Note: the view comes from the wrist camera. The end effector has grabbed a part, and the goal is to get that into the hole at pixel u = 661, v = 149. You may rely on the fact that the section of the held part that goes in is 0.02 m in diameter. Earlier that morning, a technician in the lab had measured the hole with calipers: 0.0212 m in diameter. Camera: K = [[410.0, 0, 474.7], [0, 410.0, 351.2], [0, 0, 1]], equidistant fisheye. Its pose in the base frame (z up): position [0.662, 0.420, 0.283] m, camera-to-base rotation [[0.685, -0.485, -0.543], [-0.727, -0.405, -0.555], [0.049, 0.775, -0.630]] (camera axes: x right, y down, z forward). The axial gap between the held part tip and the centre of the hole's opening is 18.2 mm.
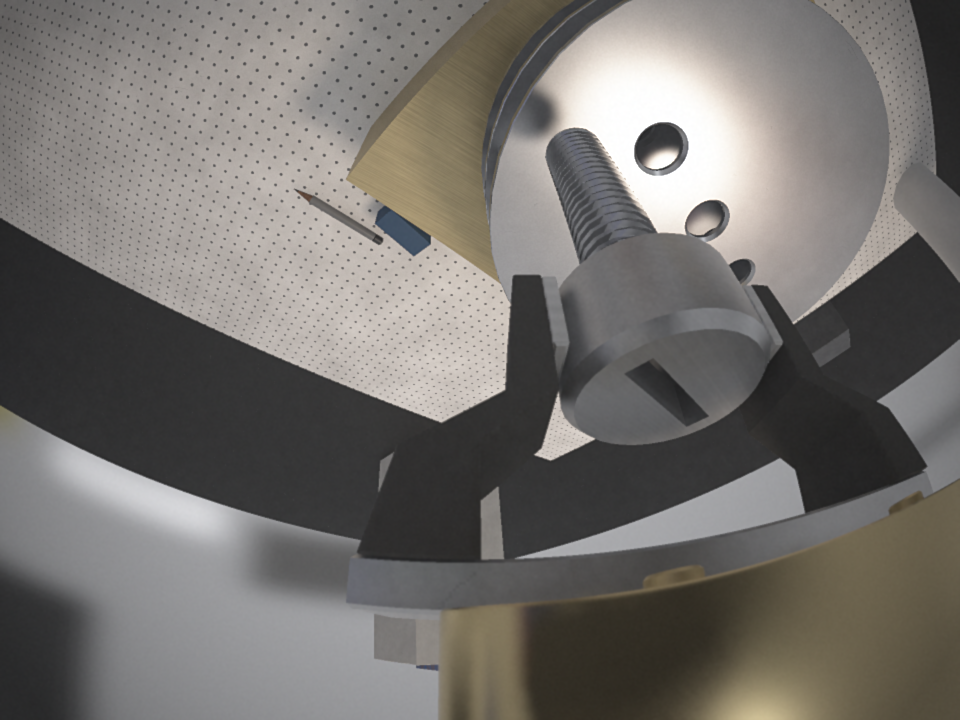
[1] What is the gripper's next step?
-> Tilt the part's tail end 3° to the right, pivoting on its tip. Shift the part 41.5 mm to the right and 2.5 mm toward the bottom of the picture. Then push it straight in.

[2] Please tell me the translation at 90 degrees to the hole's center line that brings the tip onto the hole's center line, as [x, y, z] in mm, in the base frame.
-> [26.7, -31.8, 0.0]

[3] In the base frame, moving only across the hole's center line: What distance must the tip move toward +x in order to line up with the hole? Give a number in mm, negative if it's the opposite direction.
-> +26.7

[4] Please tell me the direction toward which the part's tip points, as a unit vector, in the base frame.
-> [0.03, -0.03, -1.00]

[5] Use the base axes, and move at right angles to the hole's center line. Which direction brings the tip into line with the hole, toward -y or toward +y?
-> -y

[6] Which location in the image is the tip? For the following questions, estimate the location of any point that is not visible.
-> (574, 153)

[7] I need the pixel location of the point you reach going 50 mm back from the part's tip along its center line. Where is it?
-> (614, 240)

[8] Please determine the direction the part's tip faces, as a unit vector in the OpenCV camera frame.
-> [0.00, -0.78, 0.63]

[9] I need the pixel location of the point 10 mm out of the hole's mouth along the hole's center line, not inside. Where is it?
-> (672, 160)

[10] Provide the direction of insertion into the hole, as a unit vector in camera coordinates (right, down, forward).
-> [-0.05, -0.78, 0.63]

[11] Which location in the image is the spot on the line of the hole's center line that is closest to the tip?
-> (681, 170)

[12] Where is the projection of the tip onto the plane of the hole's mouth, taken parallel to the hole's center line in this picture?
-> (561, 134)

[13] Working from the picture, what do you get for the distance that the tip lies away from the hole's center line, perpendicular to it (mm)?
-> 41.5 mm
